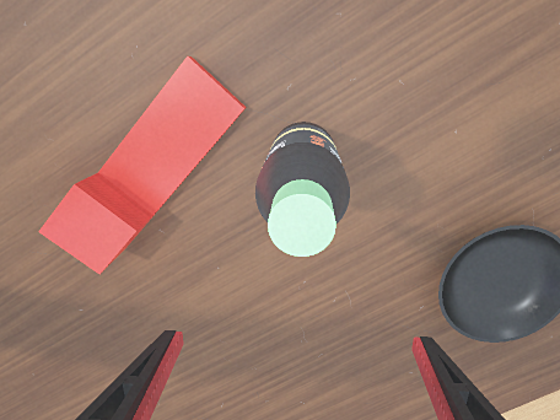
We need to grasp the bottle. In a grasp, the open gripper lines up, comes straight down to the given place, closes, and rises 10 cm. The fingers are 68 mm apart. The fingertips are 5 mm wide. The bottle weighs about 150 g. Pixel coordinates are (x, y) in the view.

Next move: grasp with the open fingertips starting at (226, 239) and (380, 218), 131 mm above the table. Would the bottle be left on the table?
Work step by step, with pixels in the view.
Way in: clear.
The fingers overlap it by 9 mm from their tips.
Width at the pads: 26 mm
Once gripped, the pads press on it about 15° from head-on.
Weight: about 150 g
Center of mass: (303, 175), 5 mm horizontally from the middle of where it's gripped
The pads can hold that.
Answer: No.
